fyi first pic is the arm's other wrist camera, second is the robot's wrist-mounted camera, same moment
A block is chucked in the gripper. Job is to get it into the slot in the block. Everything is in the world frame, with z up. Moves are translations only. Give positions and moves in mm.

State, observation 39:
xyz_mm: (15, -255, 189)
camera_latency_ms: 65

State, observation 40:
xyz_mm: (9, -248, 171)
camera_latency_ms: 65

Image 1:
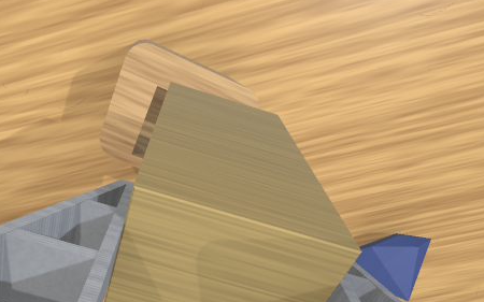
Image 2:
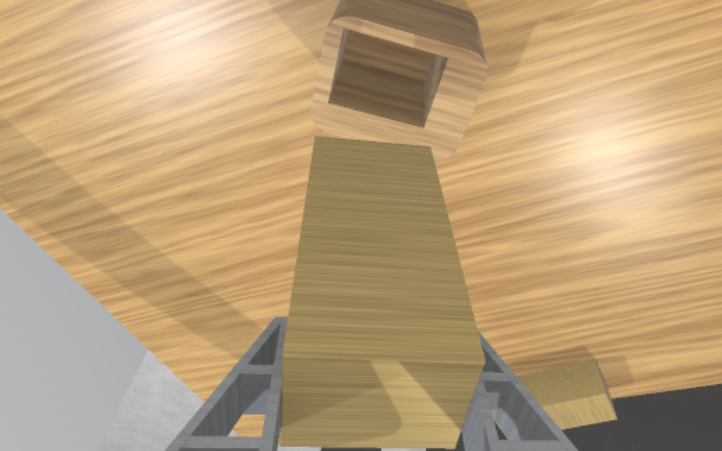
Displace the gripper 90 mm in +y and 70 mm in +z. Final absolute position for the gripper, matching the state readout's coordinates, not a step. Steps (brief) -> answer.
Now at (9, -248, 171)
Move by (0, 90, 70)
x: 9 + 0 = 9
y: -248 + 90 = -158
z: 171 + 70 = 241
So: (9, -158, 241)

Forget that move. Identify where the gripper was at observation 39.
(15, -255, 189)
